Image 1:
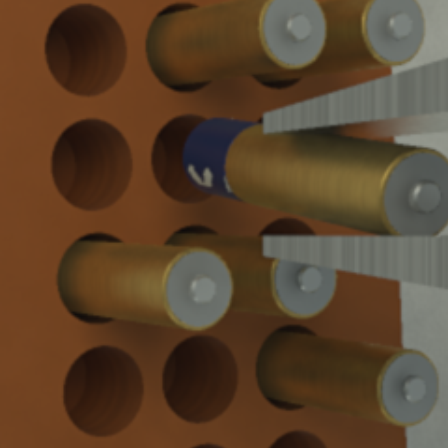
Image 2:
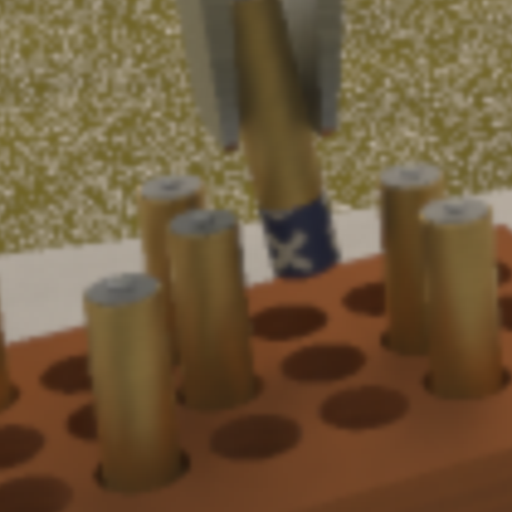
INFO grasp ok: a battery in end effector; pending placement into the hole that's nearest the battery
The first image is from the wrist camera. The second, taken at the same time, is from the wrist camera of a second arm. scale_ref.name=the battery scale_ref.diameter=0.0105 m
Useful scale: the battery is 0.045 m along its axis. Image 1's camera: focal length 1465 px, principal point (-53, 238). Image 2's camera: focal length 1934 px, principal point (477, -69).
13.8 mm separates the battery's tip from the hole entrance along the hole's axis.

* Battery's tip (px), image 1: (215, 155)
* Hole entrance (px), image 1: (190, 158)
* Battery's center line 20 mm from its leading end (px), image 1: (297, 171)
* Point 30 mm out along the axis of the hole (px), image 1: (317, 153)
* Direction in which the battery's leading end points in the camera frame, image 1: [-0.34, -0.15, 0.93]
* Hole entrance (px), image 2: (323, 362)
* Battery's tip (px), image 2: (307, 266)
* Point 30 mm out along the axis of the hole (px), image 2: (307, 175)
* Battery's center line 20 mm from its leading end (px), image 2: (278, 143)
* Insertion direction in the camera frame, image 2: [0.06, 0.97, 0.25]
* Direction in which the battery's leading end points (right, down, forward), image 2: [0.19, 0.95, 0.24]
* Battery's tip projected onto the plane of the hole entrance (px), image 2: (315, 350)
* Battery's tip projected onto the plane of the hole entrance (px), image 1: (162, 158)
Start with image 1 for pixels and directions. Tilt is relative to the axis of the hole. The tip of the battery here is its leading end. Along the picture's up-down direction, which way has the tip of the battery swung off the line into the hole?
Upward
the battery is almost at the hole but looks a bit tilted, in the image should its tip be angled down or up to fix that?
its tip should be angled down.
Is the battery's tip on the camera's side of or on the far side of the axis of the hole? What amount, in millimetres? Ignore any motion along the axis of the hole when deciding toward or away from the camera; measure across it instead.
4.6 mm to the camera's side
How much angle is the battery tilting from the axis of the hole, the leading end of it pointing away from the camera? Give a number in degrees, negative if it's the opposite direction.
3
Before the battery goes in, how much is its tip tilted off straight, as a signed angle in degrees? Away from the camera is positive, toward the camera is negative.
+3°
